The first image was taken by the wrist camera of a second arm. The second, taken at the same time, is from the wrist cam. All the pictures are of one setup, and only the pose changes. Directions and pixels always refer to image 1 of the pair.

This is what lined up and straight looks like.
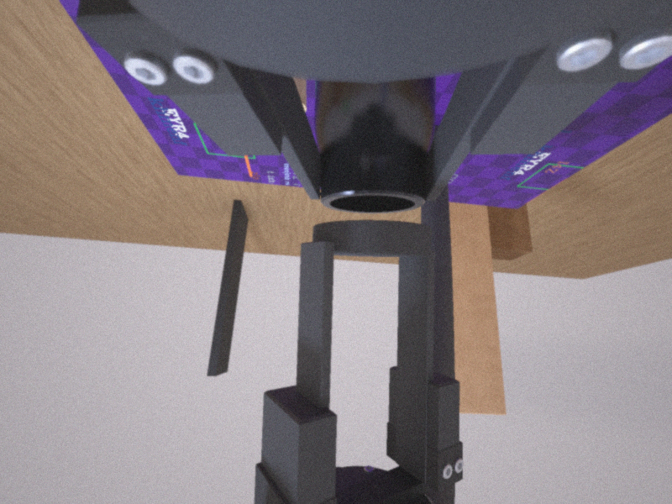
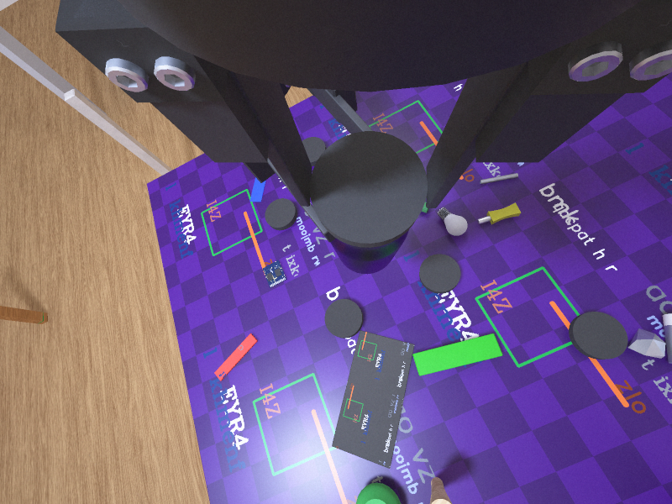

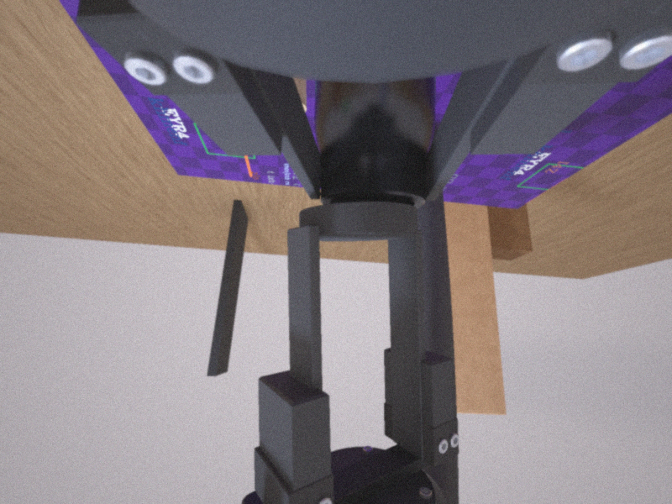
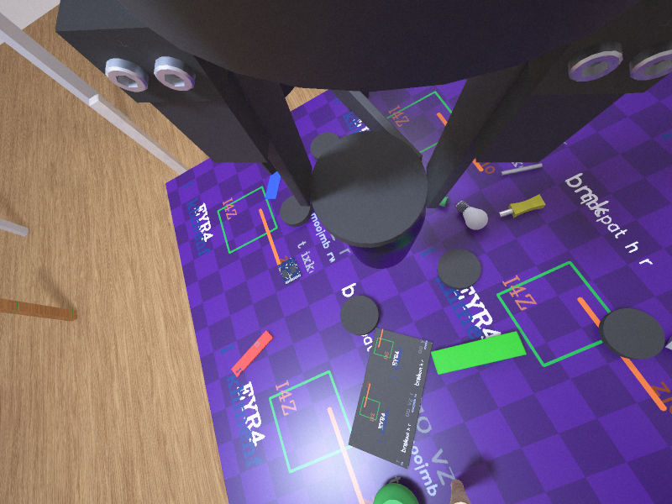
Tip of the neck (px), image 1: (371, 204)
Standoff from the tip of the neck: 3.4 mm

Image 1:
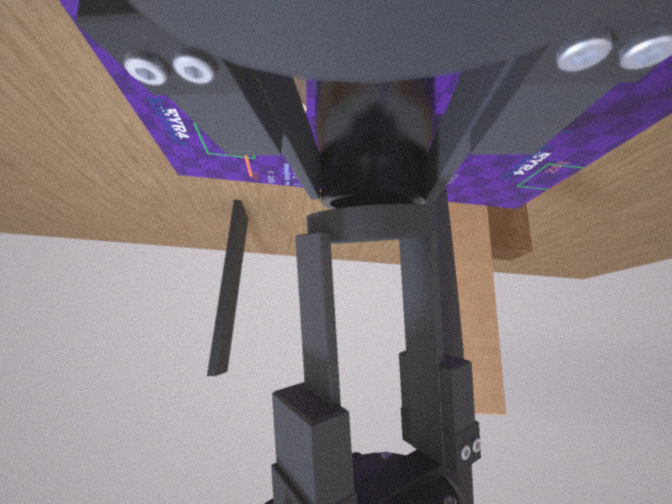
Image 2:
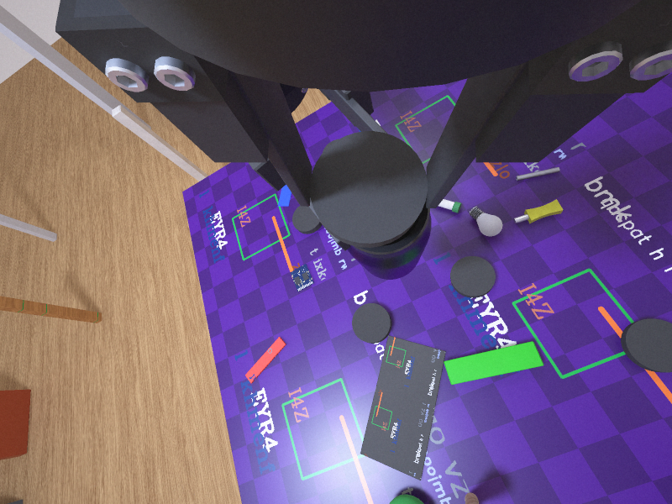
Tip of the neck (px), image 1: (371, 204)
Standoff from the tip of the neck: 5.1 mm

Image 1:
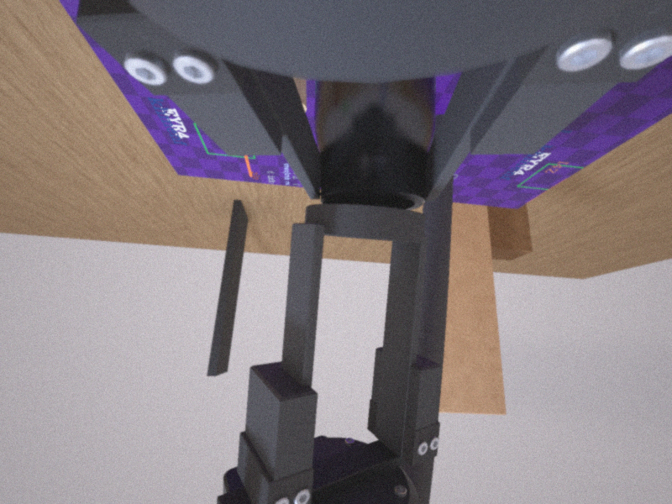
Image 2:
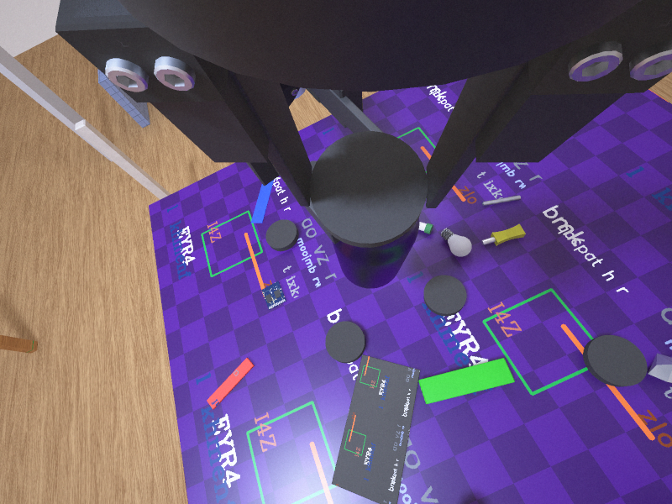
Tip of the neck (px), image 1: (371, 204)
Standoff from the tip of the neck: 3.6 mm

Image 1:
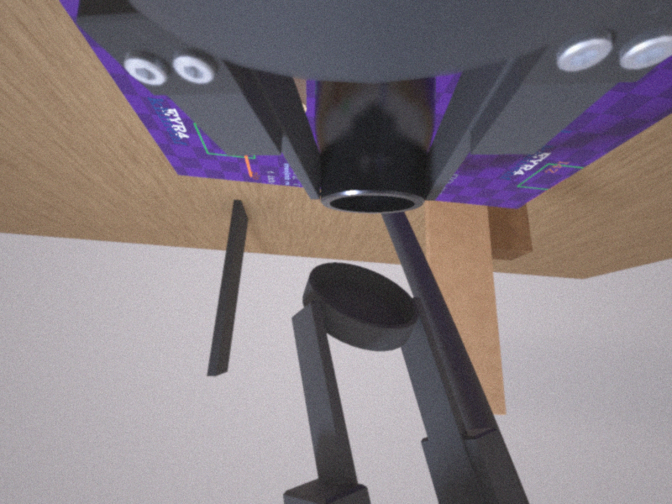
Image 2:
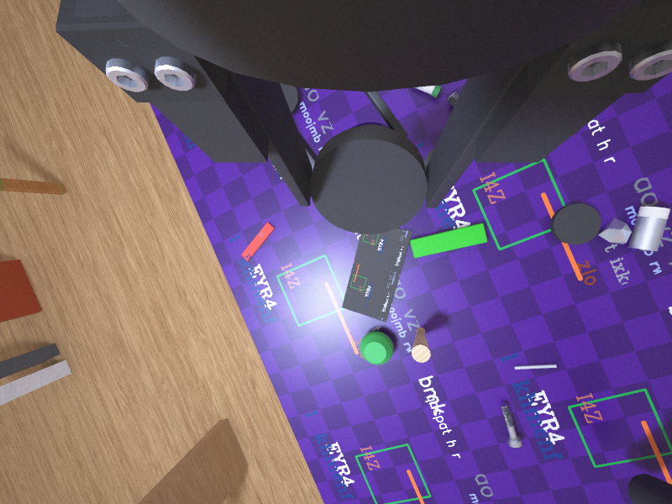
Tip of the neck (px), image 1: (371, 204)
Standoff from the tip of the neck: 38.0 mm

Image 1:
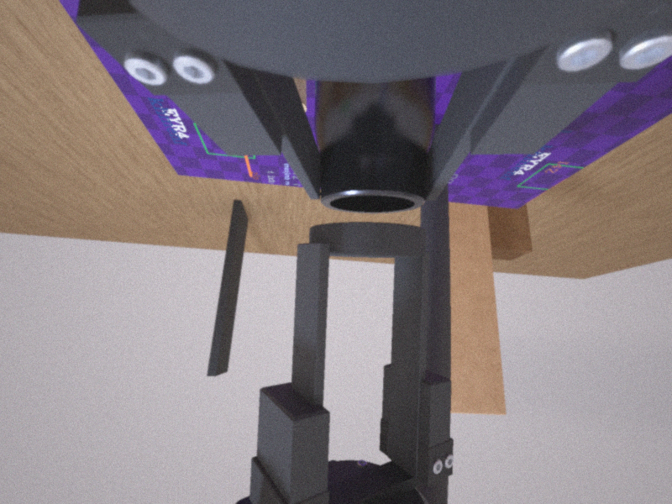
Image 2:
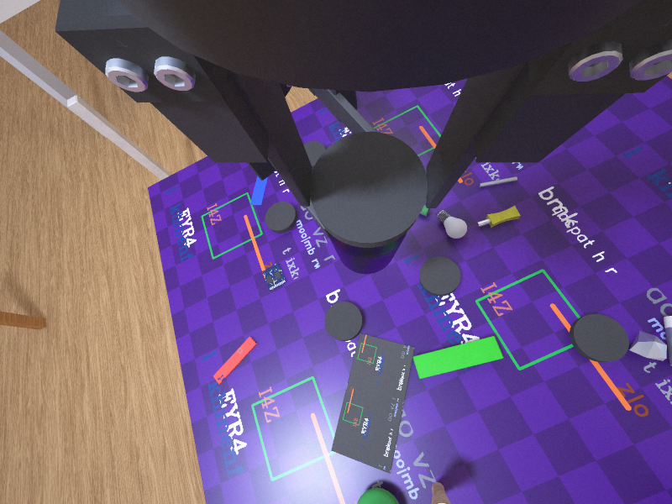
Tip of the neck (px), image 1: (371, 204)
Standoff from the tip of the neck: 10.9 mm
